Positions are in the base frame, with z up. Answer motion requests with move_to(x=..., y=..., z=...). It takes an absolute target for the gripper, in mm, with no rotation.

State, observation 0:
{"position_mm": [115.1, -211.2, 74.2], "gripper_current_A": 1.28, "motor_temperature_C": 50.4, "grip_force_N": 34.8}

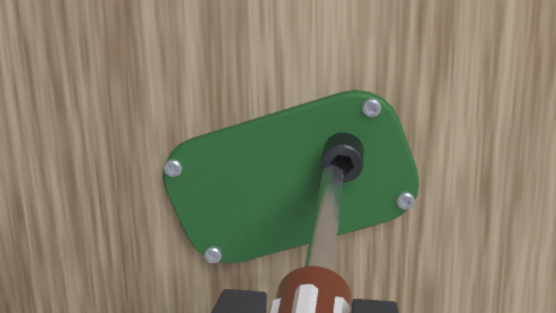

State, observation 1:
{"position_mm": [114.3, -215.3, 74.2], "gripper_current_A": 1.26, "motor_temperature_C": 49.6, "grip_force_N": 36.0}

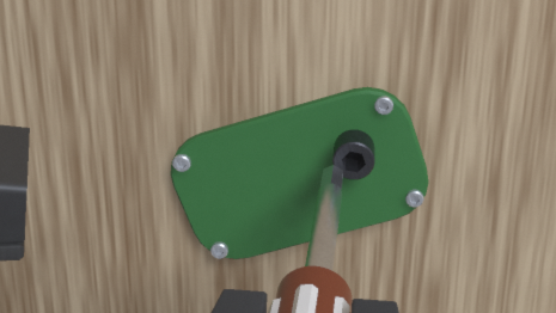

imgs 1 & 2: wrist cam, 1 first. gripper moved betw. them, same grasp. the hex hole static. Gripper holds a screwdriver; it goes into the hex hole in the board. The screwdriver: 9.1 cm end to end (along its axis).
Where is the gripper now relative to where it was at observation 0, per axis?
[-0.8, -4.1, 0.0]

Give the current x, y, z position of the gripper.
[114.3, -215.3, 74.2]

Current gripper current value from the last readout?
1.26 A
